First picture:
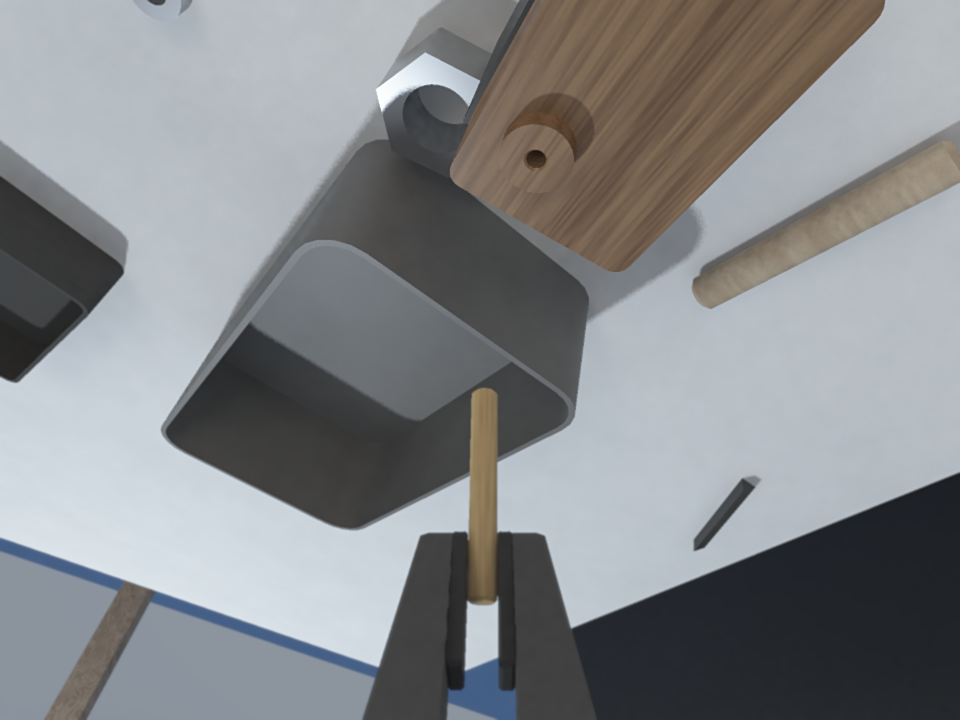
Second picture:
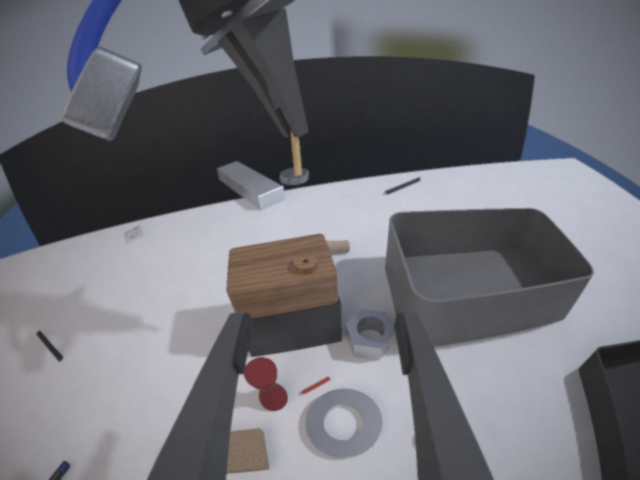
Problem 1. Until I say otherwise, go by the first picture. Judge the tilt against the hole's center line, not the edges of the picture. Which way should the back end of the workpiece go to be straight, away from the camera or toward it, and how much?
Toward the camera, 6 degrees.
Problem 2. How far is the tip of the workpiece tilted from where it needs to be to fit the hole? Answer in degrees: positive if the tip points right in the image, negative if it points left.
-12°
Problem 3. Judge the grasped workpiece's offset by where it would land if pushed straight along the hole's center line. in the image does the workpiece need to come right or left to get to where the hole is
left
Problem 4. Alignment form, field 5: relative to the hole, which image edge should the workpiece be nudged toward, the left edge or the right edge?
Left edge
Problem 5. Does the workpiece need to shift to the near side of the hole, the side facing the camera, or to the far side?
near
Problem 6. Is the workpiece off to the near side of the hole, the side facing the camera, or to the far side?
far
